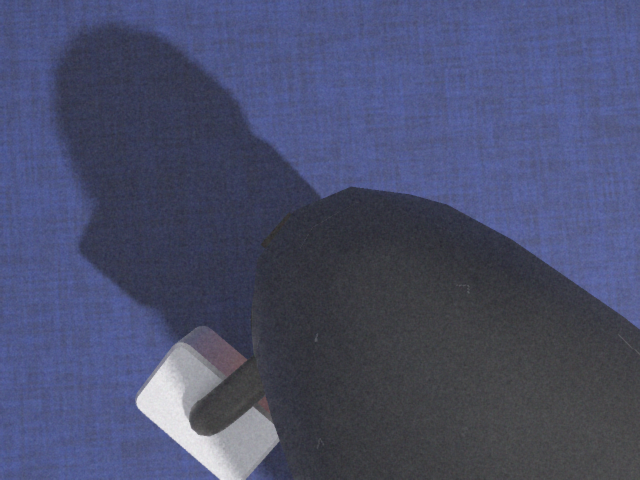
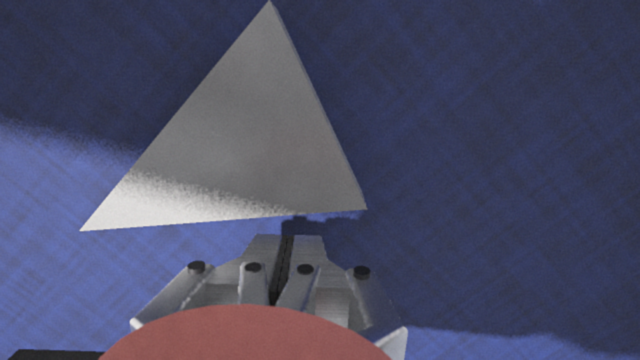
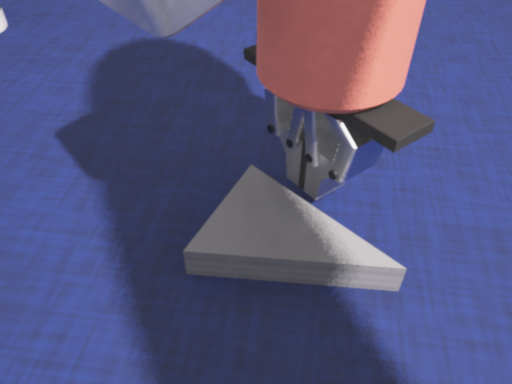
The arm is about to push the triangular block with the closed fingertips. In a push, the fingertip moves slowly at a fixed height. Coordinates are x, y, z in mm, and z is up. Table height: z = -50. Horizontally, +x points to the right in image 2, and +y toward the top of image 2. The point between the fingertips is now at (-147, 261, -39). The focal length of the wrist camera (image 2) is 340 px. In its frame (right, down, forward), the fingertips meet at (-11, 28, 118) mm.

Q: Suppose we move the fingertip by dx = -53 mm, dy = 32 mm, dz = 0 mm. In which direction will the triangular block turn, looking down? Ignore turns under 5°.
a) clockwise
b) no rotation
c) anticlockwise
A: a

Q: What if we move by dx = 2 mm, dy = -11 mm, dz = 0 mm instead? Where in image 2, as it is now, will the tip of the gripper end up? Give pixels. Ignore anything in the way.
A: (296, 287)
